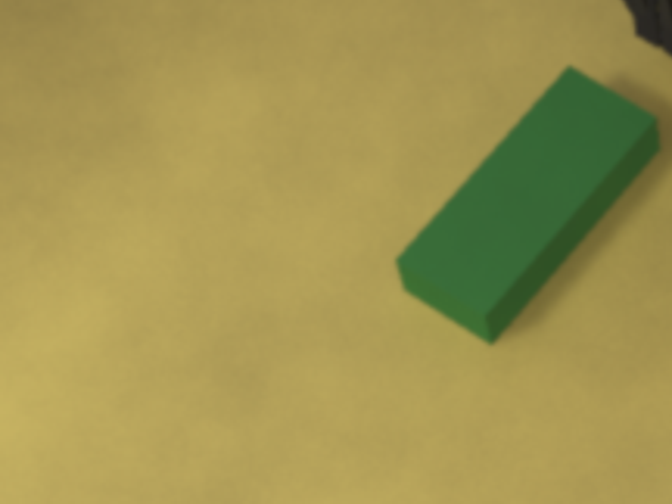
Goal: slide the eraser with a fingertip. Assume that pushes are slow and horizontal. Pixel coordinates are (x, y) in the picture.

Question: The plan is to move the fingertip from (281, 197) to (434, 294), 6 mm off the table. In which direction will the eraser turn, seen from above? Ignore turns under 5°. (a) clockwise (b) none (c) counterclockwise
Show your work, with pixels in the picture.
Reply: In the picture, it goes mostly right.
The center of mass is at (531, 203).
The push's line passes below the center of mass.
Pushing right, below the center of mass, turns it counterclockwise.
Answer: c
